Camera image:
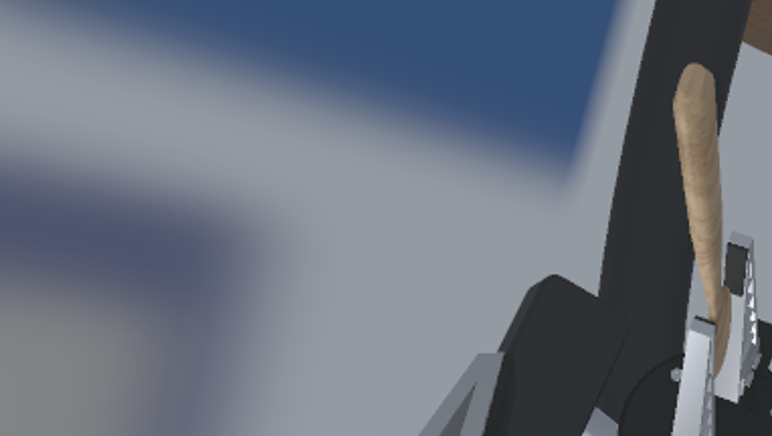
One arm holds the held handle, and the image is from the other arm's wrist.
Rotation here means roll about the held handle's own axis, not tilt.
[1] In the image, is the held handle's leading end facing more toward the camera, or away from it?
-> toward
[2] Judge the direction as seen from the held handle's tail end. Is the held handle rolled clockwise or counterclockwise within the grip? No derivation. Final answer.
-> clockwise
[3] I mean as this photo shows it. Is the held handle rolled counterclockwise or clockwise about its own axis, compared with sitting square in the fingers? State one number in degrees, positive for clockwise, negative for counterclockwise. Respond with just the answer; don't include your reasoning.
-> -8
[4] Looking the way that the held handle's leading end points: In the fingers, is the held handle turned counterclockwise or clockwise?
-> clockwise
